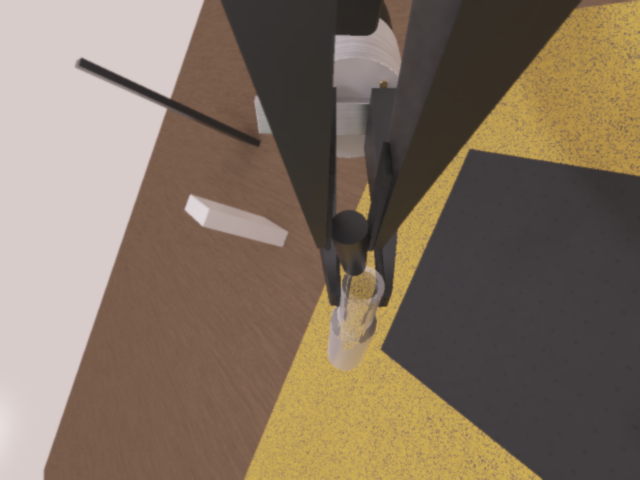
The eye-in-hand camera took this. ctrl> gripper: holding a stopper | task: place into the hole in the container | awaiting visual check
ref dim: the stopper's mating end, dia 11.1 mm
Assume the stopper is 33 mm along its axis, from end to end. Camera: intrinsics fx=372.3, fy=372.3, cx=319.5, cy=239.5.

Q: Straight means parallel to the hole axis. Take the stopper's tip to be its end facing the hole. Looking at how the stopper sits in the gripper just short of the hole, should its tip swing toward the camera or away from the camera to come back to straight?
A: Its tip should swing 8° toward the camera.

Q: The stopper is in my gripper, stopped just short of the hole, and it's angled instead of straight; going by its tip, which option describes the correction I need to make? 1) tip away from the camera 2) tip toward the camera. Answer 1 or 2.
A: 2

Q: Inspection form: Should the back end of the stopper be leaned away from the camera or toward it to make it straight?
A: The back end should be leaned 8° away from the camera.

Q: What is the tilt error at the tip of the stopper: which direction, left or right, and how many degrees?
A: Right, 6°

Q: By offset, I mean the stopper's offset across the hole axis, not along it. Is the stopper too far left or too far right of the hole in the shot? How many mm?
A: Left, 5 mm

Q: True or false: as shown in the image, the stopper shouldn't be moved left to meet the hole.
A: True

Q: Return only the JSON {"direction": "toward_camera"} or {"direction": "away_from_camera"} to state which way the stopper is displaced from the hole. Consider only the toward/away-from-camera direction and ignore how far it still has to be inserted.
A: {"direction": "away_from_camera"}
